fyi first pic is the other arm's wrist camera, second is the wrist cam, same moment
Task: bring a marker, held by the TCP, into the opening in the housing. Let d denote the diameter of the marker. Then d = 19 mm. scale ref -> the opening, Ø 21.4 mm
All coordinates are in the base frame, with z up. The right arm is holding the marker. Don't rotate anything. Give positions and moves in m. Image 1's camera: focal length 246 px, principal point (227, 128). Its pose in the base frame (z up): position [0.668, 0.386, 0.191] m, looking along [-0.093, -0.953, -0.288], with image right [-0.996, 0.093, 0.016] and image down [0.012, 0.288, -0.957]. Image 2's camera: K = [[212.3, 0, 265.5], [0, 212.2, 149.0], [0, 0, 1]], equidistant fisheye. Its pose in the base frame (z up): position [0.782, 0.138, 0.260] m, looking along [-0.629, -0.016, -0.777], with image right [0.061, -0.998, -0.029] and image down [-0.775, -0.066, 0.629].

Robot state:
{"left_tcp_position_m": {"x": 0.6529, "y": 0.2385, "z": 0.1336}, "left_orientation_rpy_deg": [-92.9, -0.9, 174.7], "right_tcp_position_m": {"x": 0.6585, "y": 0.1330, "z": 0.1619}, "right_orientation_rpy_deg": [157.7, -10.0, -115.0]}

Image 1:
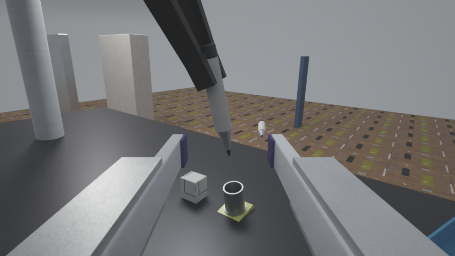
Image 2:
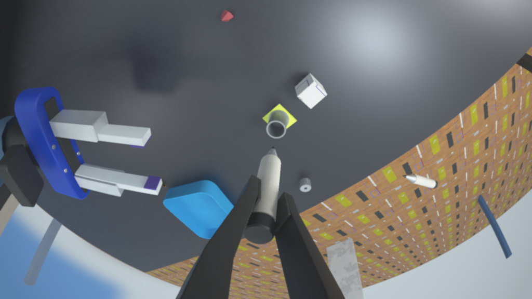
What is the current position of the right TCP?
{"x": 0.6585, "y": 0.1330, "z": 0.1619}
